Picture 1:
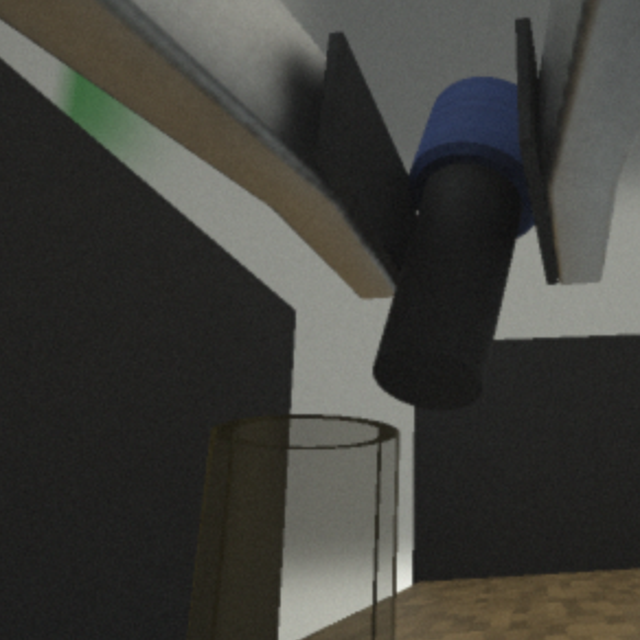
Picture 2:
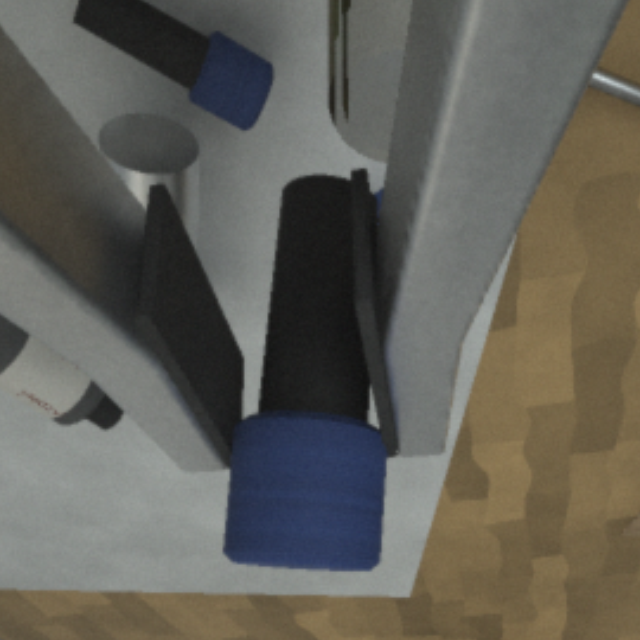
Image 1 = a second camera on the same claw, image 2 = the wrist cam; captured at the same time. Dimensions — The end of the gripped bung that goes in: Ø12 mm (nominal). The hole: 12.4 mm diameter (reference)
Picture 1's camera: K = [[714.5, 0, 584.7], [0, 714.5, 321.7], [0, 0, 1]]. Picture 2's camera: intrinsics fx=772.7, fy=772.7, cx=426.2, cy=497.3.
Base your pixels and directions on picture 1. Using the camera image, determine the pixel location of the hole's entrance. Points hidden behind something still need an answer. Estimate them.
(309,433)
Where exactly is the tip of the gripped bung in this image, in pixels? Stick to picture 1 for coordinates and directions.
(427,381)
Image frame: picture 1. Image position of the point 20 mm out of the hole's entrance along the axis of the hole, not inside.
(322,231)
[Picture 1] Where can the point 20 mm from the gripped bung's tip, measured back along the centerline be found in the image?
(463,240)
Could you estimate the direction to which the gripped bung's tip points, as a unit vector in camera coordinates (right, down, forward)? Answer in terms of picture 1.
[-0.08, 0.78, -0.62]
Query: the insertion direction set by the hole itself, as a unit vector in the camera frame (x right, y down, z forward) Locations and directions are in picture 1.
[0.06, 0.94, -0.33]
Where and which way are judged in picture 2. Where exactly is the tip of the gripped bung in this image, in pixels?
(330,200)
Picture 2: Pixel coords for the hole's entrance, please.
(399,104)
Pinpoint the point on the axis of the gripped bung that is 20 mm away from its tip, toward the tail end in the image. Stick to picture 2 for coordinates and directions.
(317,368)
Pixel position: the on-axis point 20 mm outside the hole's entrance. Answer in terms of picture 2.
(407,236)
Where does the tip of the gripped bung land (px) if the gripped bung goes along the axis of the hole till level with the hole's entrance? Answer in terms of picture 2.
(330,164)
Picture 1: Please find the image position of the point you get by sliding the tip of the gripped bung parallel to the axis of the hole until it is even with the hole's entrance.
(427,441)
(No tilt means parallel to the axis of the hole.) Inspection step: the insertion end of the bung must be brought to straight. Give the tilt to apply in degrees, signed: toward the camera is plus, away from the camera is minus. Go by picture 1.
-17°
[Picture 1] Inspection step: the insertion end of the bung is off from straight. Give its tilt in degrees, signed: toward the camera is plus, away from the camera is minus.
17°
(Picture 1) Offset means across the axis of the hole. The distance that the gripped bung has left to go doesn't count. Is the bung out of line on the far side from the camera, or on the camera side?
On the far side from the camera, 4.1 mm.
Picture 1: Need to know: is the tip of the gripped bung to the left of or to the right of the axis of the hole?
Right
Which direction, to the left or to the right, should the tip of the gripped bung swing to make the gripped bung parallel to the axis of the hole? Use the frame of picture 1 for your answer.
Right
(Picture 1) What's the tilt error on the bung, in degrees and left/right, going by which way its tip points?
13° left
